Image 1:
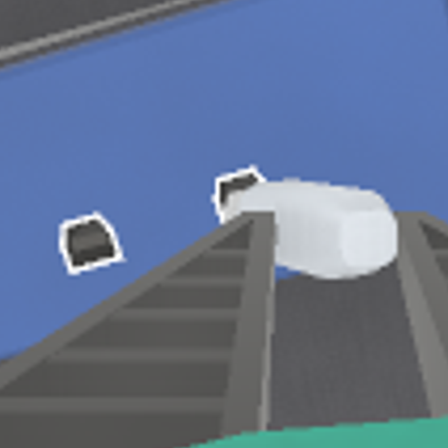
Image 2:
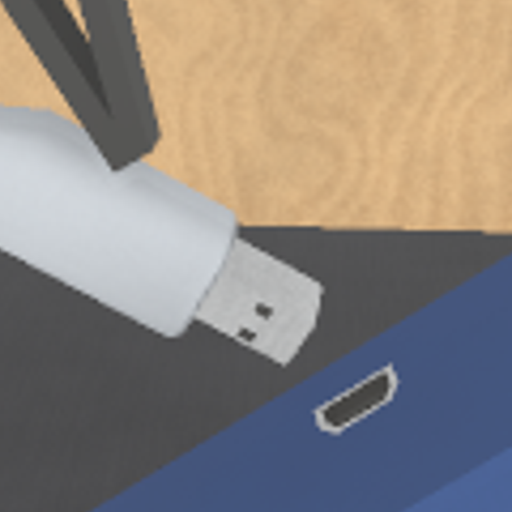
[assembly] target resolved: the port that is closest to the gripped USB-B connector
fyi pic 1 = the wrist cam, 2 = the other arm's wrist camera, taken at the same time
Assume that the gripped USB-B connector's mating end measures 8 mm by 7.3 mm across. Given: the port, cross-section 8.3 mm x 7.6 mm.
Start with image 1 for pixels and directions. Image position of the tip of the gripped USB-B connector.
(245, 212)

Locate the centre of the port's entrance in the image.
(242, 197)

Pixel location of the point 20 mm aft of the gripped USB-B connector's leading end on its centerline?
(300, 223)

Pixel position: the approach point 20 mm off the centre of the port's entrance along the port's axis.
(236, 227)

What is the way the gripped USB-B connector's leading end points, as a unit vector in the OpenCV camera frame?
[-0.45, -0.05, 0.89]

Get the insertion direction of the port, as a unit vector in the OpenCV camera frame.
[0.01, -0.20, 0.98]

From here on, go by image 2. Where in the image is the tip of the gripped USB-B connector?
(302, 329)

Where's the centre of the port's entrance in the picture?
(357, 402)

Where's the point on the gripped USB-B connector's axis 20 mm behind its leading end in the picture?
(140, 241)

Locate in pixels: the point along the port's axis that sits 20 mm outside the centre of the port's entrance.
(264, 251)

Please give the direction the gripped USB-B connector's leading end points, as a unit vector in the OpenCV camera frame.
[0.86, 0.41, 0.29]

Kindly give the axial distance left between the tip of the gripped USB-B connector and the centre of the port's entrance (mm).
10.4

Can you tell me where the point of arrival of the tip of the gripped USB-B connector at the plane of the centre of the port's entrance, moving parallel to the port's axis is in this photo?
(349, 406)

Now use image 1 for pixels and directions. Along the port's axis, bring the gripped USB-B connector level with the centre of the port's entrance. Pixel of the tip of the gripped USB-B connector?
(248, 197)

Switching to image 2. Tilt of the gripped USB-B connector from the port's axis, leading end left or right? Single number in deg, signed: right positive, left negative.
28

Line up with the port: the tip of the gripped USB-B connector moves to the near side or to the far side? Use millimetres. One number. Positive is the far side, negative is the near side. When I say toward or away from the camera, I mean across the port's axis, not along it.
-0.3

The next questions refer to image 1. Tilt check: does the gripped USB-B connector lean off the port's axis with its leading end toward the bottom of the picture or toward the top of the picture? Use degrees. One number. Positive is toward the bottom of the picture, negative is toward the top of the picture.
8

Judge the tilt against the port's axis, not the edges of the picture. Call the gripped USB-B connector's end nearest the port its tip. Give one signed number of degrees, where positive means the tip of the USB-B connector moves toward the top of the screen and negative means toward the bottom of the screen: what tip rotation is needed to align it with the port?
8
